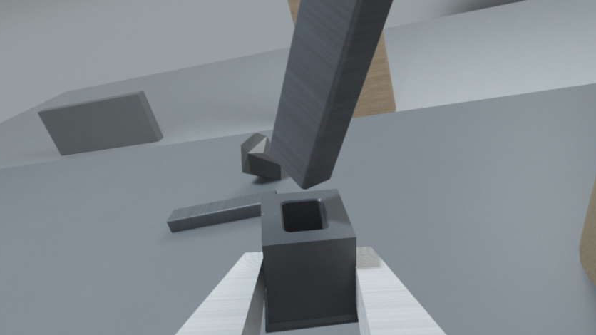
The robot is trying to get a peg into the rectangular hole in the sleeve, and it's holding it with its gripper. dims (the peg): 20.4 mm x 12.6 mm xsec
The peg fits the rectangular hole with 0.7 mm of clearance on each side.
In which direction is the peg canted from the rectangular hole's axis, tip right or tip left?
left

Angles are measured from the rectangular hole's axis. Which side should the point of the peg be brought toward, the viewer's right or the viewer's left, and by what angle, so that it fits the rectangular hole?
The viewer's right, 14°

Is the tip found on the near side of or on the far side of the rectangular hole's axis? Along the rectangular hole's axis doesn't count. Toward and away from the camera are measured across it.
far side

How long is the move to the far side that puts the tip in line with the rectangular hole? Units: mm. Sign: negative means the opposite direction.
-7.6

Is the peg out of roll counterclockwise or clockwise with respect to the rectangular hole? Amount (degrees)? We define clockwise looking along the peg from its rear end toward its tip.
counterclockwise, 35°

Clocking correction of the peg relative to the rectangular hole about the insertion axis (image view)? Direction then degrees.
CW 35 deg

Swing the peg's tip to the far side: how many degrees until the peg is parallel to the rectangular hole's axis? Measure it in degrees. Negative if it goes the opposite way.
-22

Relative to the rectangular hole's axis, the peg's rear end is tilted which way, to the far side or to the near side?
near side

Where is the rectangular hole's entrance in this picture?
[304, 214]

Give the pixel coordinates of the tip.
[298, 166]

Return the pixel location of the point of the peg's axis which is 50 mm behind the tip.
[336, 30]

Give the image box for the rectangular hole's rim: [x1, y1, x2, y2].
[281, 198, 329, 231]

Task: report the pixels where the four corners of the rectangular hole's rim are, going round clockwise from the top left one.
[281, 201], [320, 198], [329, 227], [284, 231]

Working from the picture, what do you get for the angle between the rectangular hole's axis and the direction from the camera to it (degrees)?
63°

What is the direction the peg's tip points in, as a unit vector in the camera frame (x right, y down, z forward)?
[-0.25, 0.68, 0.70]

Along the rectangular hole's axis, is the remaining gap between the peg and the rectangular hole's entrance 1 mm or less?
no
